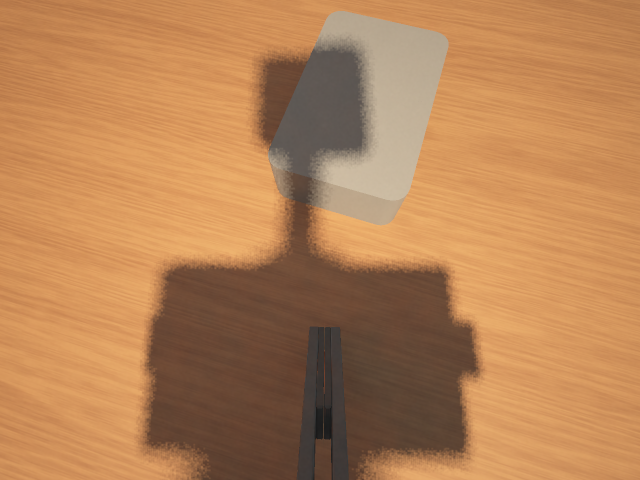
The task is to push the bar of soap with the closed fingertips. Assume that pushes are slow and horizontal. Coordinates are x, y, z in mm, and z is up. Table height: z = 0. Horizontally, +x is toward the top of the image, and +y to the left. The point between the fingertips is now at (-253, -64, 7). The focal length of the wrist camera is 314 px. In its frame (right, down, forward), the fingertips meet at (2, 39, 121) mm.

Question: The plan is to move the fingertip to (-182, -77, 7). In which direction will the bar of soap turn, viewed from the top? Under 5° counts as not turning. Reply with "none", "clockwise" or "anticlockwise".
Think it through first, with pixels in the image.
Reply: The push goes from (324, 340) to (351, 177).
In the image, it goes mostly up.
The center of mass is at (360, 115). Projected to the push's height, it's at (359, 125).
The push's line passes through the center of mass.
Pushing up, through the center of mass, slides it with almost no turn.
Answer: none

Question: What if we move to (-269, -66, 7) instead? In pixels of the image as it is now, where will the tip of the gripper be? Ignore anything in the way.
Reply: (328, 388)
